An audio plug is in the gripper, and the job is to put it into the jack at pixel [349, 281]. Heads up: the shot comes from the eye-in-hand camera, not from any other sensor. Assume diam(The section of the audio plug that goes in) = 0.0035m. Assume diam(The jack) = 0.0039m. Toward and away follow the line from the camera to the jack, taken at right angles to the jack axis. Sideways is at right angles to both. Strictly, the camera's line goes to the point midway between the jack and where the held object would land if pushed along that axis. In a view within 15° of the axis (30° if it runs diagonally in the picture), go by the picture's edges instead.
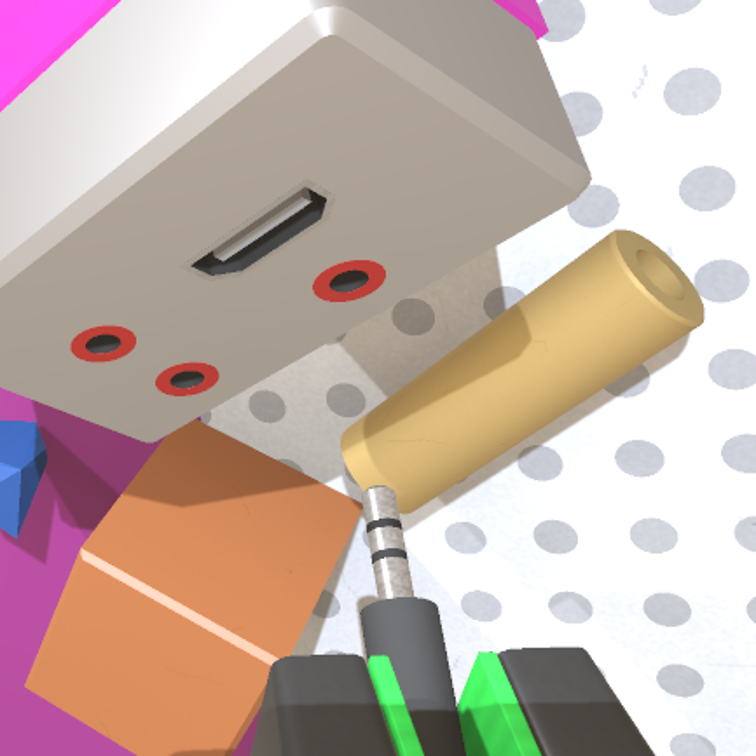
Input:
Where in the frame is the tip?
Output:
(377, 490)
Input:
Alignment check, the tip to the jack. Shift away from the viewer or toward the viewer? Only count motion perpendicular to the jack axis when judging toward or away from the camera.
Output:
Toward
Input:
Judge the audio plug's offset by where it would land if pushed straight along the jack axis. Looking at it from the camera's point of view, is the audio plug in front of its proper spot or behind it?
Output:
behind
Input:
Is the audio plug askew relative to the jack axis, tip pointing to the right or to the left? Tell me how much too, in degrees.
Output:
3° right
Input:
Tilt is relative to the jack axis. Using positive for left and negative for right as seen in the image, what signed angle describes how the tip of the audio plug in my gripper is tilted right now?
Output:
-3°
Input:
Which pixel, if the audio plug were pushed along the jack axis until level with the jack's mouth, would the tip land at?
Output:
(347, 369)
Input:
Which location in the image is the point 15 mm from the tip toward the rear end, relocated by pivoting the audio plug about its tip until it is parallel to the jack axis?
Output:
(409, 620)
